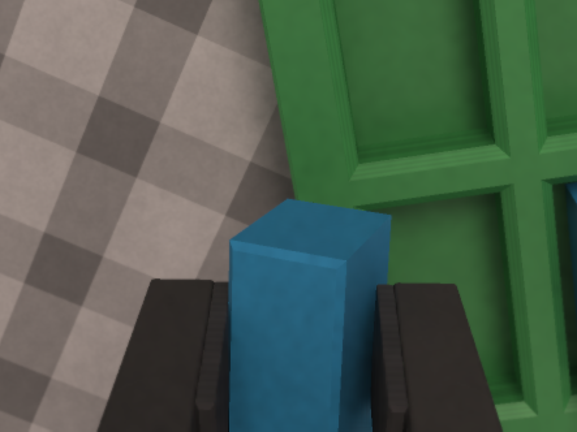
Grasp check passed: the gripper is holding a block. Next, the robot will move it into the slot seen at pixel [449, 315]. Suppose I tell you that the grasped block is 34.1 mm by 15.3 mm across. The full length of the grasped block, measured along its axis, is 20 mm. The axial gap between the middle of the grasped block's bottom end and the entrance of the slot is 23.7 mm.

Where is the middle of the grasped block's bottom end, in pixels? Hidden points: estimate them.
(335, 317)

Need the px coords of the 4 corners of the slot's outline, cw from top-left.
(366, 215), (502, 196), (525, 408), (400, 423)

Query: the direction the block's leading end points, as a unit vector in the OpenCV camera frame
[0.36, -0.19, 0.91]

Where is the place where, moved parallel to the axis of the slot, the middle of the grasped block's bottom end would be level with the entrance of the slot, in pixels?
(335, 244)

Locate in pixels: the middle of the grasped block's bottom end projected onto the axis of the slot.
(467, 397)

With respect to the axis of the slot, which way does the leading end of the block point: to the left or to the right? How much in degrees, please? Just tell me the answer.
19 degrees right

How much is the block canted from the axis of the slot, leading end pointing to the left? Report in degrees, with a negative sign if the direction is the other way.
-19

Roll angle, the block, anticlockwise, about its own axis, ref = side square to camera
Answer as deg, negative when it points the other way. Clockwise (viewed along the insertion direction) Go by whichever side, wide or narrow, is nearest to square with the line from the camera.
34

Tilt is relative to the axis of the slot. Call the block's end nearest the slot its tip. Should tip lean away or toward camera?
toward

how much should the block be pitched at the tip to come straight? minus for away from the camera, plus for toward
+9°

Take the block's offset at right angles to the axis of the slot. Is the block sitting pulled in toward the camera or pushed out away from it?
Pulled in toward the camera, 15.5 mm.

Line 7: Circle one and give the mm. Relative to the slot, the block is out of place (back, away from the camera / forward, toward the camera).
Forward, toward the camera, 15.5 mm

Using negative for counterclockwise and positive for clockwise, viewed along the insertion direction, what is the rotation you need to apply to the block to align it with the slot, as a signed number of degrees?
-11°

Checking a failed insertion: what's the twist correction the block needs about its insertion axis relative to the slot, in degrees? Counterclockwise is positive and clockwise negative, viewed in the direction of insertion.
11°
